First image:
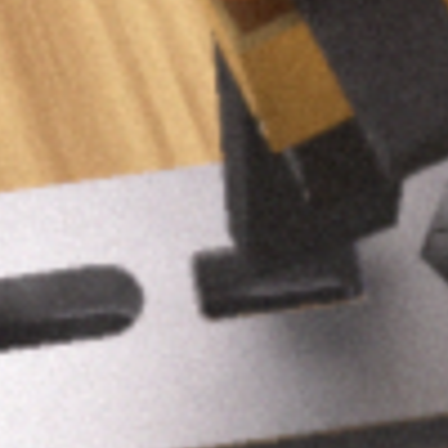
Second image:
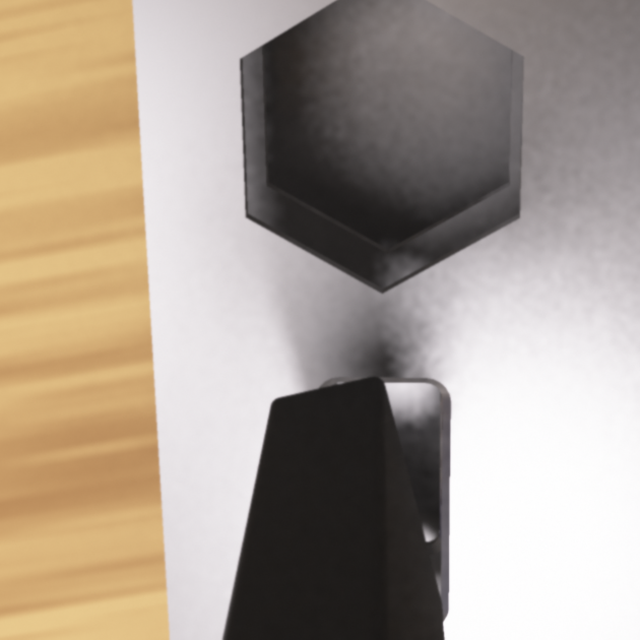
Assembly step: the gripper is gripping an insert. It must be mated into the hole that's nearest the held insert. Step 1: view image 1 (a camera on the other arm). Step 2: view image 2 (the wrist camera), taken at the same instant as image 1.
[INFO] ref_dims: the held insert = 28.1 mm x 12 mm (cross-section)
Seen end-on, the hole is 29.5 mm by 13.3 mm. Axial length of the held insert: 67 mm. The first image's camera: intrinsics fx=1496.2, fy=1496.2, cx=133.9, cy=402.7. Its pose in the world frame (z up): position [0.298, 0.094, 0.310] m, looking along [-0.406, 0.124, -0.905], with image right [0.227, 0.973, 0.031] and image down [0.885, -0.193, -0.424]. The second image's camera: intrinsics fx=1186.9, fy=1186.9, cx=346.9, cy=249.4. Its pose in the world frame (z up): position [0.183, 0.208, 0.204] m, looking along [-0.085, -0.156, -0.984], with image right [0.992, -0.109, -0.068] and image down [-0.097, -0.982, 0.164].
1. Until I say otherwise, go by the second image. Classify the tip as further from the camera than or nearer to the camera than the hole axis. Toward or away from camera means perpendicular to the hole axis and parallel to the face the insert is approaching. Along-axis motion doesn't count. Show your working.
The second image: tip at [358, 505], hole at [383, 506]
The first image: tip at [312, 228], hole at [278, 275]
Let g be the gap along the axis, d the offset away from the second image's camera, and s the offset to the right in the second image
s ≈ -2.7 mm
In the second image it looks 0.1 mm out along the axis: 0.45 g + 0.89 d + 0.02 s = 0.1
In the first image it looks 8.6 mm out along the axis: 0.49 g - 0.1 d - 0.87 s = 8.6
Solving: g = 11.6 mm, d = -5.7 mm
So: nearer
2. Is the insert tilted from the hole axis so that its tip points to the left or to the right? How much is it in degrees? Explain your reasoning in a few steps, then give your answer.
Tip at [358, 505]
20 mm back along its center line: [355, 618]
If it were straight, that would be at [345, 610]
The difference has a component of 10.5 px to the right
At about 11.37 px/mm, that's 10.5 / 11.37 = 0.9 mm
Its tail end leans asin(0.9 / 20) = 3° that way, so its tip points to the left
So: left, 3°
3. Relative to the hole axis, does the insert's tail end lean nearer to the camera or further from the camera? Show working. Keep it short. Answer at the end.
If it were straight, the insert would be seen about 27° from end-on
It's seen about 29° from end-on
Its tail end leans 29 - 27 = 2° further from the camera, so its tip points nearer to the camera
So: further
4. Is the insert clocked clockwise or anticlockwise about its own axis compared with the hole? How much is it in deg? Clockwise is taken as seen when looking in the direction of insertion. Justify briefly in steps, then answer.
Across its tip, its midline runs from [309, 515] to [407, 494]
Matched to the hole, that would run from [308, 505] to [408, 505]
So it's rolled about 13° anticlockwise
So: anticlockwise, 13°
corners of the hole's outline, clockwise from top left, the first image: [193, 255], [352, 233], [366, 296], [203, 319]
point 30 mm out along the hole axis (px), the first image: [284, 185]
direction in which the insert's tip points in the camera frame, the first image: [0.09, 0.37, 0.92]
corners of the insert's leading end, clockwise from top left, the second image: [277, 401], [377, 379], [435, 603], [341, 622]
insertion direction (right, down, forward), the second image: [0.07, -0.25, 0.97]
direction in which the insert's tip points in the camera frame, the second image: [0.02, -0.29, 0.96]
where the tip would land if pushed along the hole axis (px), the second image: [364, 458]
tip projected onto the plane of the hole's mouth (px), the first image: [309, 260]
